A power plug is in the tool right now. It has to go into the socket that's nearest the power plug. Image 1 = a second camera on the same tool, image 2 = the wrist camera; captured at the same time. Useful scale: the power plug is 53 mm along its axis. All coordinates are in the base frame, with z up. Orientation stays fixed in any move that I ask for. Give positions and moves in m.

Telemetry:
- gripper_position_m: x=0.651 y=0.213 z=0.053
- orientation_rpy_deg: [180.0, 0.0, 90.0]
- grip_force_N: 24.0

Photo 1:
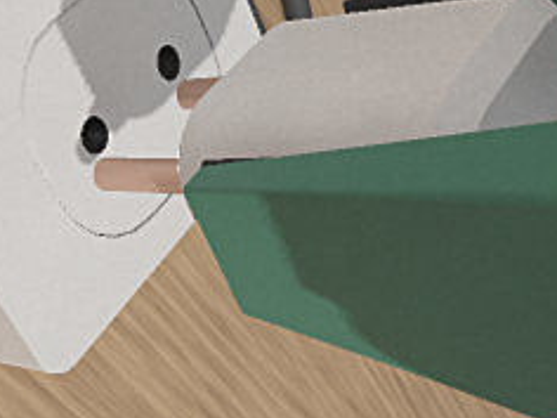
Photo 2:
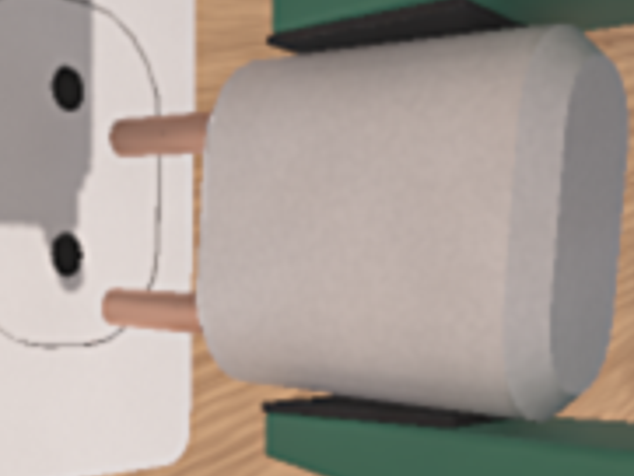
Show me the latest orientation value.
[180.0, 0.0, 90.0]
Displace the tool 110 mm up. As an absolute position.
x=0.651 y=0.213 z=0.163
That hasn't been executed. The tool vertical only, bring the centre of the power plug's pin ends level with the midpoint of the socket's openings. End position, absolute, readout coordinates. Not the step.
x=0.651 y=0.213 z=0.047
